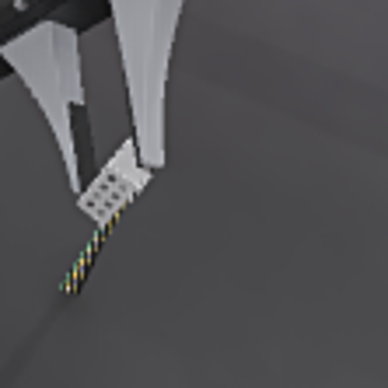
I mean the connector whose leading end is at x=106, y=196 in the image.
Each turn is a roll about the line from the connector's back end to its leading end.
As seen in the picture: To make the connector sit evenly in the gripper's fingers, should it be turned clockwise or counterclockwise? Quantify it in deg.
21° clockwise
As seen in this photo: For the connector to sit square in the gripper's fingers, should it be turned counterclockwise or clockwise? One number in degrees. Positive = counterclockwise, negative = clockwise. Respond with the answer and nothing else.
-21
